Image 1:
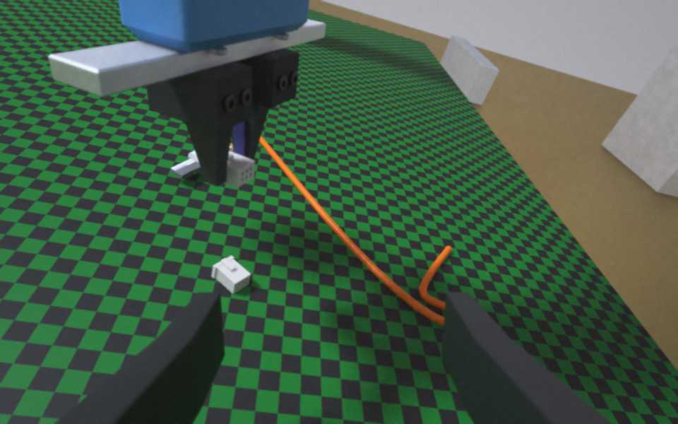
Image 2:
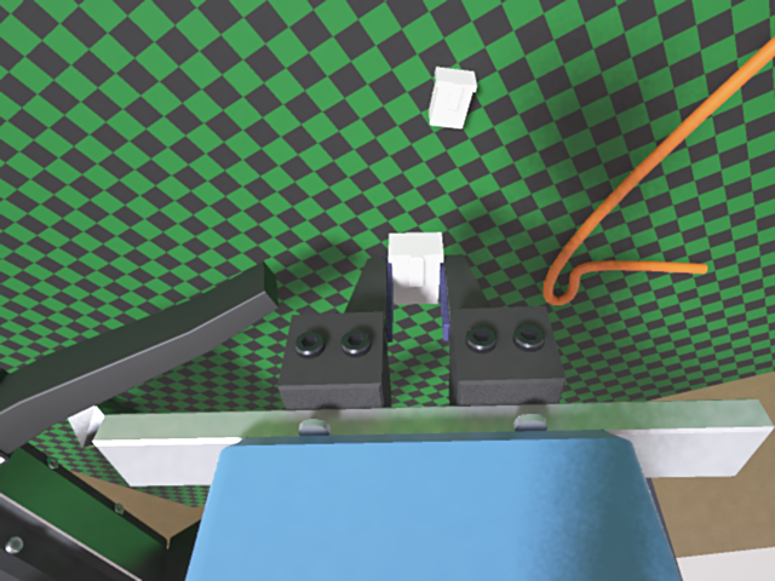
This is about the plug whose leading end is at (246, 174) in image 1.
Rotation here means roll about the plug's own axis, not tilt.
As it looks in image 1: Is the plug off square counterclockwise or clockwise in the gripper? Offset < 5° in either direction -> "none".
none
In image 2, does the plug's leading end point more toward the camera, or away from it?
away
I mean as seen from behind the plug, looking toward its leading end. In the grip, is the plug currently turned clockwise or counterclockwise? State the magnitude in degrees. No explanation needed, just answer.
0°
